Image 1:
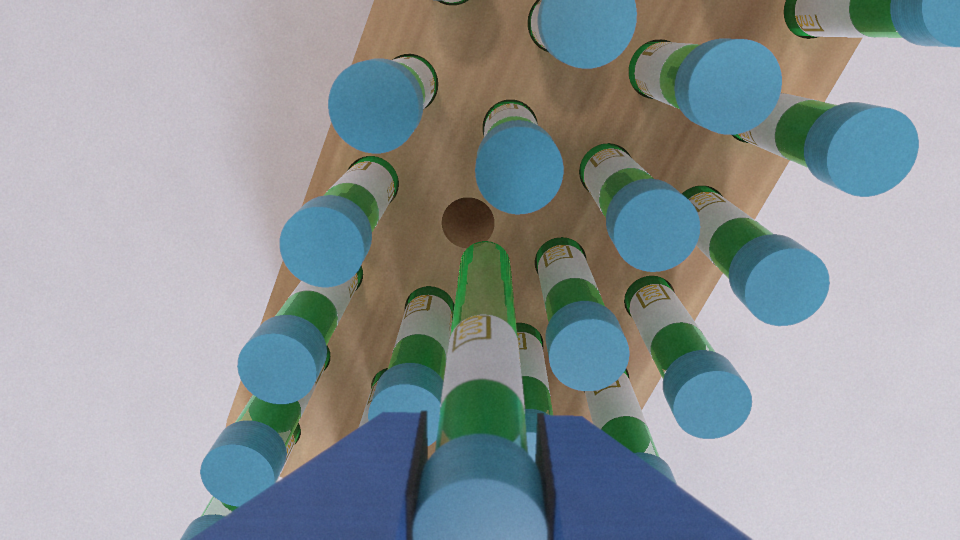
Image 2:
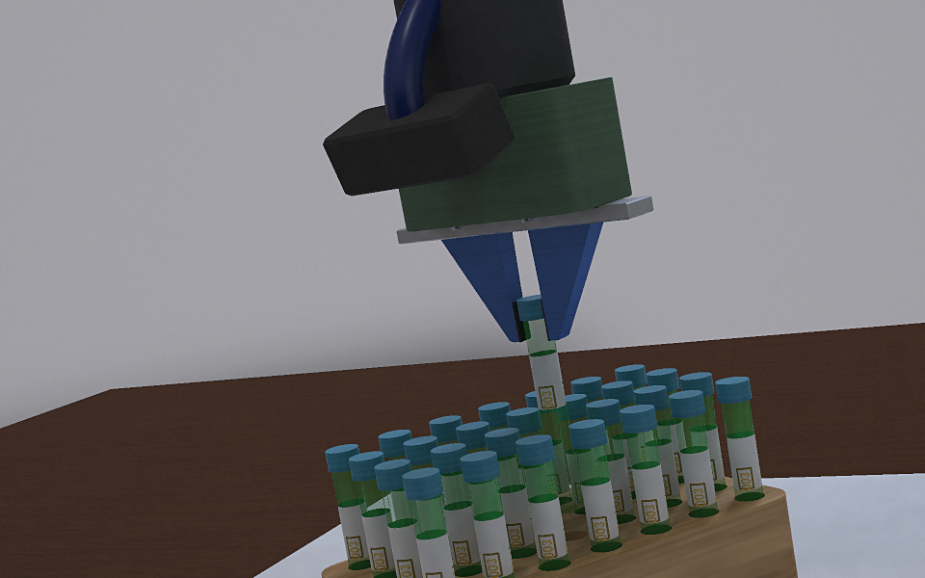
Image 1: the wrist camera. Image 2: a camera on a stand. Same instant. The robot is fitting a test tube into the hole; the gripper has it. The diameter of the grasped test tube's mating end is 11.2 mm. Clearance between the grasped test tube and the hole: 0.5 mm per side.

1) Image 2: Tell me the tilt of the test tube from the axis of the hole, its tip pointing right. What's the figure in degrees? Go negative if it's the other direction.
+1
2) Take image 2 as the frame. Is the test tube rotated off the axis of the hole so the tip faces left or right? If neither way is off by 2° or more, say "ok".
ok
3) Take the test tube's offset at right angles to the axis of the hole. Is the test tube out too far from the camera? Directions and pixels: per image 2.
Yes
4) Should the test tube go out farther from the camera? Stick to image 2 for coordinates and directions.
No
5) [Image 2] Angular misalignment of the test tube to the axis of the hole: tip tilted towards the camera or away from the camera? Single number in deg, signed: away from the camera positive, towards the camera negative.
+1
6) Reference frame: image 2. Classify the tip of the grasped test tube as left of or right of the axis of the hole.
right
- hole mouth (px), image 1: (468, 223)
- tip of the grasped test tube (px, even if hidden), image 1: (485, 263)
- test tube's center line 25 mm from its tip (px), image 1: (484, 305)
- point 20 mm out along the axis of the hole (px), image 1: (465, 249)
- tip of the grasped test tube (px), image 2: (570, 509)
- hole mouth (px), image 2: (572, 535)
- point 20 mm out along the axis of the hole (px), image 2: (564, 487)
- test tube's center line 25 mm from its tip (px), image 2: (559, 449)
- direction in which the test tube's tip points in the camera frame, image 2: [0.18, 0.98, 0.12]
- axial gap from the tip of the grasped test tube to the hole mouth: 0.0085 m
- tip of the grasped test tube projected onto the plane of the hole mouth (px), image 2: (573, 529)
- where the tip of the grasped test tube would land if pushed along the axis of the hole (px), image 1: (485, 252)
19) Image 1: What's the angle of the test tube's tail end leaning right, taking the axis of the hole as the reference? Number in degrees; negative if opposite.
0
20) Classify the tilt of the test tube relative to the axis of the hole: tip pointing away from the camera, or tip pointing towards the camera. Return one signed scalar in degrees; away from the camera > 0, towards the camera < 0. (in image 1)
+1
